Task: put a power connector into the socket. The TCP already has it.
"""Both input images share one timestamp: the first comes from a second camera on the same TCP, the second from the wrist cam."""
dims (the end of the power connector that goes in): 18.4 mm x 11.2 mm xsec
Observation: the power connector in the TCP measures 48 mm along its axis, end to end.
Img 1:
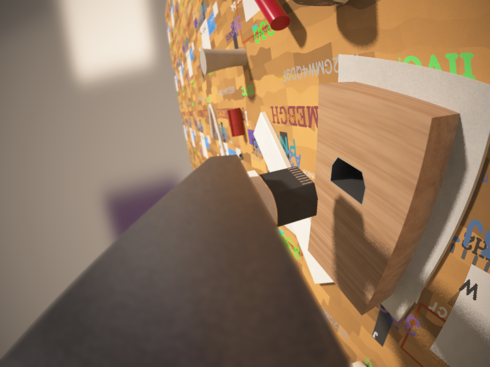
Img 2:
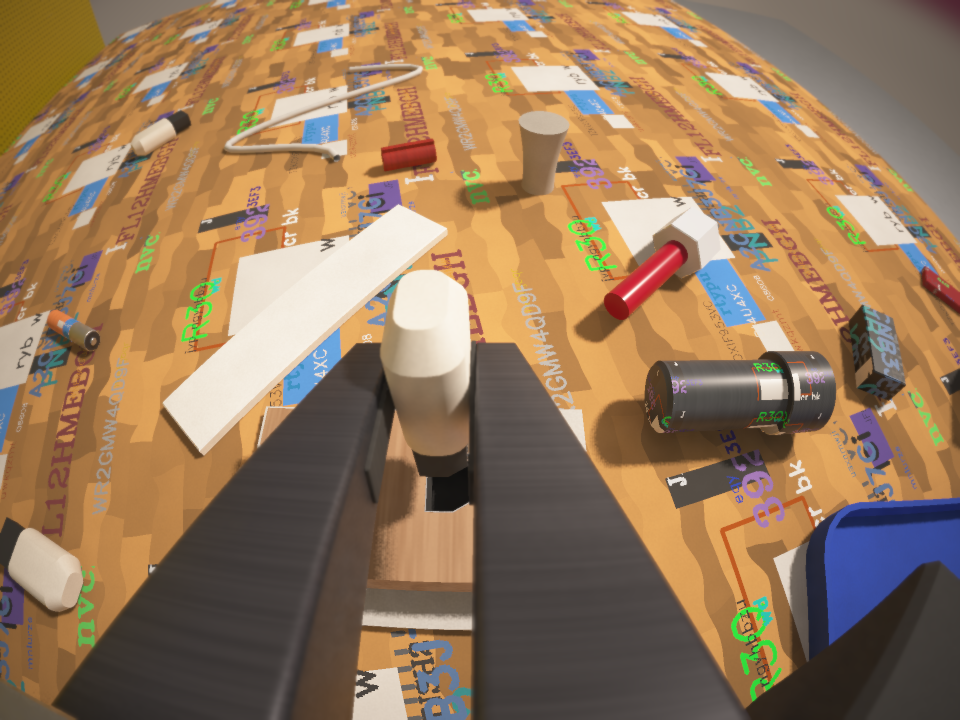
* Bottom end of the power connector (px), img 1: [305, 187]
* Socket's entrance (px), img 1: [347, 178]
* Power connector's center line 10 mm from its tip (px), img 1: [278, 194]
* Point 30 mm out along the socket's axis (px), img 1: [277, 200]
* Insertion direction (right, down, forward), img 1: [0.93, -0.25, 0.27]
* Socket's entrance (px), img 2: [449, 477]
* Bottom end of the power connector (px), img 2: [445, 443]
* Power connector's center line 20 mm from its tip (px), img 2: [437, 396]
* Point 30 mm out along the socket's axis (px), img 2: [441, 430]
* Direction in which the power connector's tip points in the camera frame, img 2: [0.02, 0.63, 0.78]
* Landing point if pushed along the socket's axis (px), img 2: [448, 469]
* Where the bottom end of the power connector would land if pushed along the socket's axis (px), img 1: [343, 175]

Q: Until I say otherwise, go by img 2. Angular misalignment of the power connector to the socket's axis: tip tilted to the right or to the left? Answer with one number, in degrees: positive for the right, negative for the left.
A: 0.8

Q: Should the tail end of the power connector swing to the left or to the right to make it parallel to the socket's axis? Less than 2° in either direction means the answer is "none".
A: none

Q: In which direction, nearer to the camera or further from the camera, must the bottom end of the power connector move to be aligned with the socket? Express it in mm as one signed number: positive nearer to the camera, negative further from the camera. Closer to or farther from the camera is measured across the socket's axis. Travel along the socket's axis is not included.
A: 2

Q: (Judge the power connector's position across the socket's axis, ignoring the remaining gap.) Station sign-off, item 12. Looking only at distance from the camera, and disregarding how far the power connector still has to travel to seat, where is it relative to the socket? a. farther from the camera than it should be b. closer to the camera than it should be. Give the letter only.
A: a

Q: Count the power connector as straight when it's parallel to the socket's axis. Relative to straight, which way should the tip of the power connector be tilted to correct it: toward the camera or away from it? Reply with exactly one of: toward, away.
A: away

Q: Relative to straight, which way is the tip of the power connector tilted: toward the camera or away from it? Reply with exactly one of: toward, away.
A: toward

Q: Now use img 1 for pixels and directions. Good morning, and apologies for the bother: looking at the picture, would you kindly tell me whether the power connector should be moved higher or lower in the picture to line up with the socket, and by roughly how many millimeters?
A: Lower, by 1 mm

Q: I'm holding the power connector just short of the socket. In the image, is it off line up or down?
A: up
